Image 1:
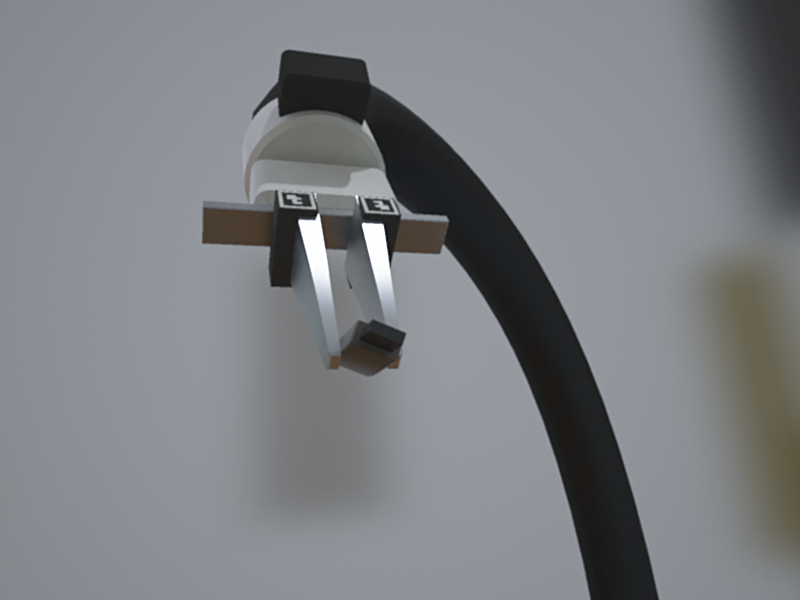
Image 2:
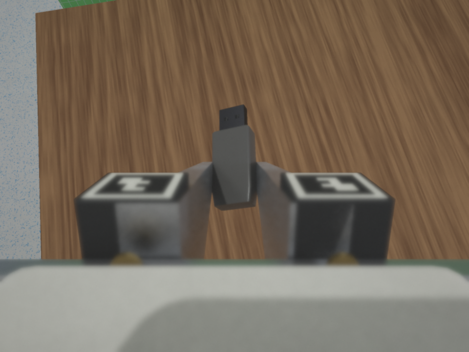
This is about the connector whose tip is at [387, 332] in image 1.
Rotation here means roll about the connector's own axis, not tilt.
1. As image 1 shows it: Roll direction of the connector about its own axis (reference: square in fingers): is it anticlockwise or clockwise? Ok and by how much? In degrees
21.8 deg clockwise
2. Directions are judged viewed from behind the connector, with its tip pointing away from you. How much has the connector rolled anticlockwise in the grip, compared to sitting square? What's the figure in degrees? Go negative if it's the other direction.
21.8
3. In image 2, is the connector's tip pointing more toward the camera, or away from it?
away
